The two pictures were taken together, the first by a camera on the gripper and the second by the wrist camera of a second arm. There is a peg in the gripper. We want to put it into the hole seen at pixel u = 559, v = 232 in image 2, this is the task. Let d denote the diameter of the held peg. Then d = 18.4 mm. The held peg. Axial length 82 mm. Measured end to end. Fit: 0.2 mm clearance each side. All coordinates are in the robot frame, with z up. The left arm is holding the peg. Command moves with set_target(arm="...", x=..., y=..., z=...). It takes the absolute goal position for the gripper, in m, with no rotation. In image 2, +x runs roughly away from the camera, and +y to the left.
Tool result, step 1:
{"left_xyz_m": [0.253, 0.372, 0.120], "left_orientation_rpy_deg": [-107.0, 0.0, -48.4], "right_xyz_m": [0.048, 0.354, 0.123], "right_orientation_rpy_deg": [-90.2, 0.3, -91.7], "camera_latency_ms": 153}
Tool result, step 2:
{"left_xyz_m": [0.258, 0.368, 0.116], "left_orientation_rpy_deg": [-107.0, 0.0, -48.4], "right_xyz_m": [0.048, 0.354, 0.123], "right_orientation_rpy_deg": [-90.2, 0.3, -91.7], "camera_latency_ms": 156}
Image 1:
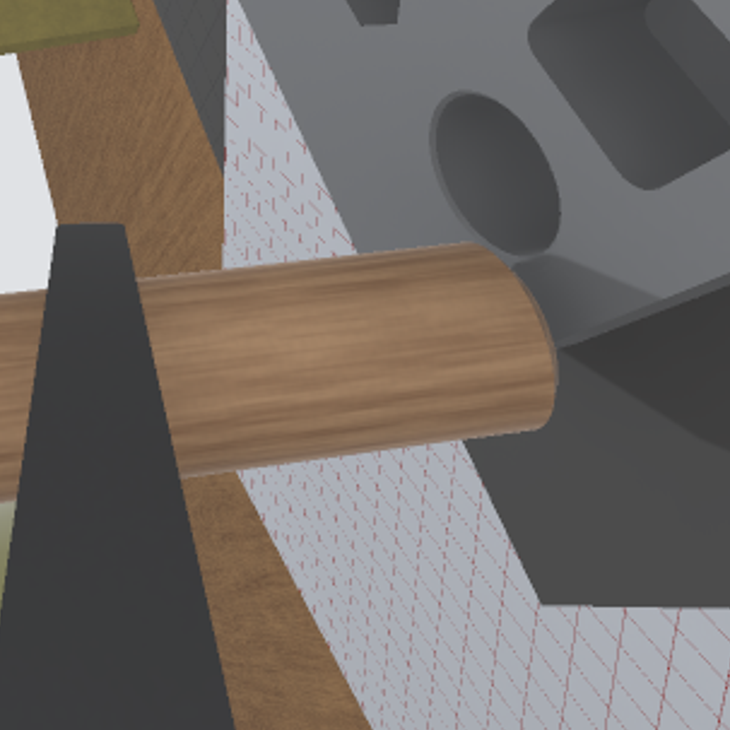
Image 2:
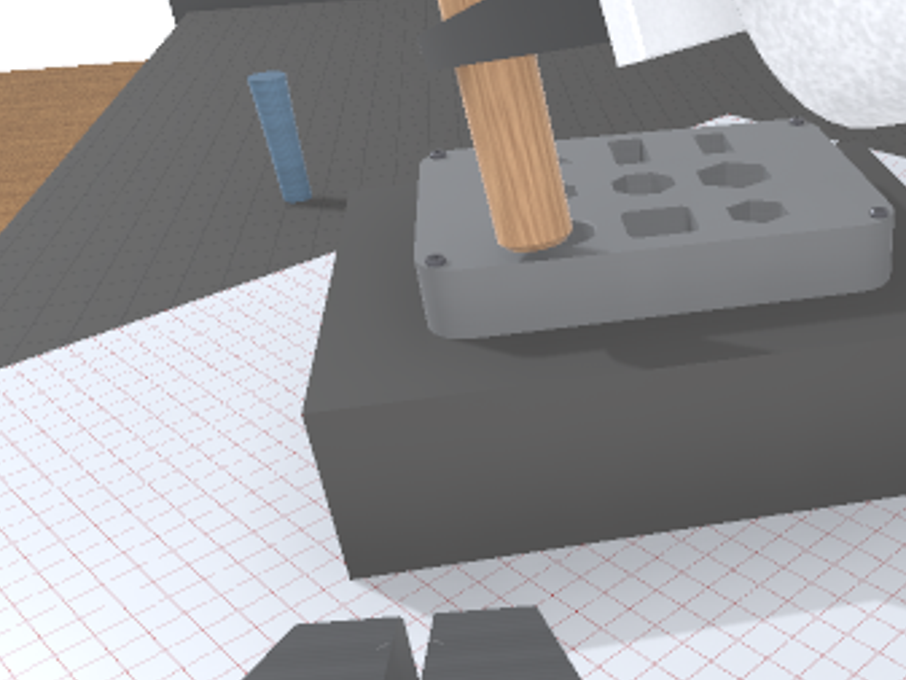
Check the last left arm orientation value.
[-107.0, 0.0, -48.4]
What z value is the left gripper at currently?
0.116
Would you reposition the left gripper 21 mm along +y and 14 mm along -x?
set_target(arm="left", x=0.244, y=0.389, z=0.116)
